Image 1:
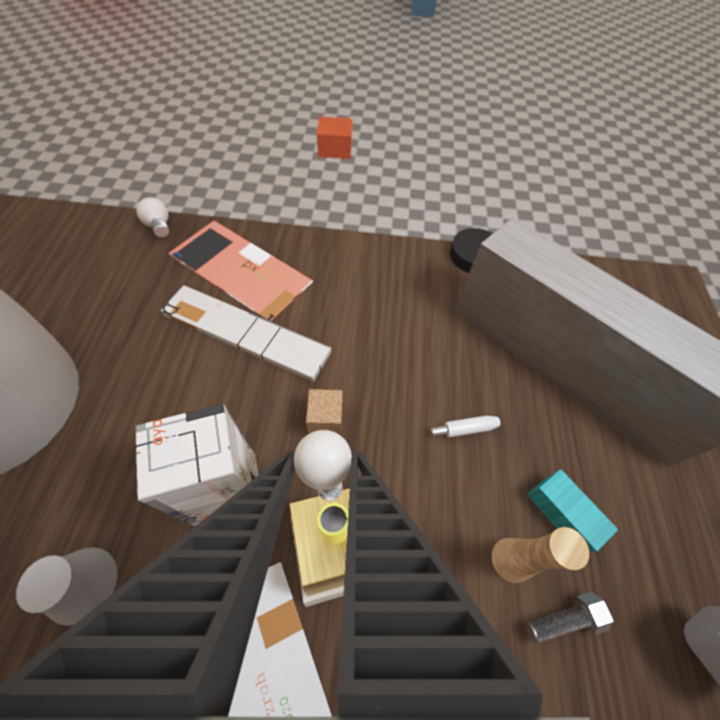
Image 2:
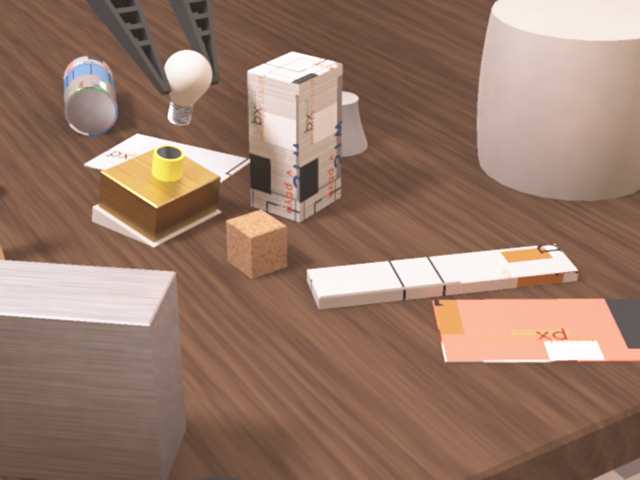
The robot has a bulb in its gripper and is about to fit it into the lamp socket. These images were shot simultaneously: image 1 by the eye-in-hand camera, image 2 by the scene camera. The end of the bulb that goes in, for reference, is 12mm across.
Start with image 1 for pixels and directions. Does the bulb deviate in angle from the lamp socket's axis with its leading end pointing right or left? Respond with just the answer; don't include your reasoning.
right

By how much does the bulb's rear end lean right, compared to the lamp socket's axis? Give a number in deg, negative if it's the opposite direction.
-2

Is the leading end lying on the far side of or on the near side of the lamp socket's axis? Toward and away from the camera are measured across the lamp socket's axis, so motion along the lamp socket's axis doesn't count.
far side

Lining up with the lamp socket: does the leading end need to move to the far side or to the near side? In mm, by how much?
near side, 5.3 mm
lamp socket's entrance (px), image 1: [333, 518]
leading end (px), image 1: [330, 489]
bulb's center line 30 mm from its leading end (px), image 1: [321, 454]
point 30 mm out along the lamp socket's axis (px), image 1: [329, 494]
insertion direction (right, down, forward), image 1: [0.01, 0.66, 0.75]
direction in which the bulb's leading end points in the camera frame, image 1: [0.06, 0.71, 0.70]
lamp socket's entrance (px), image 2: [169, 152]
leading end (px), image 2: [178, 119]
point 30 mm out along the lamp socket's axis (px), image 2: [174, 102]
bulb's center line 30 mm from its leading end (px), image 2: [188, 68]
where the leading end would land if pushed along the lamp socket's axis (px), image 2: [175, 157]
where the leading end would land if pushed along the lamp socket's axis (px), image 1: [333, 508]

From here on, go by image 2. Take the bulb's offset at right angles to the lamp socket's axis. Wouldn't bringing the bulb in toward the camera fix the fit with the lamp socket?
No

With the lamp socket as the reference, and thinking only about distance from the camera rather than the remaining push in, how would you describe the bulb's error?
Closer to the camera than the target

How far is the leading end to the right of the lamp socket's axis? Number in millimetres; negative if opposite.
+3.2
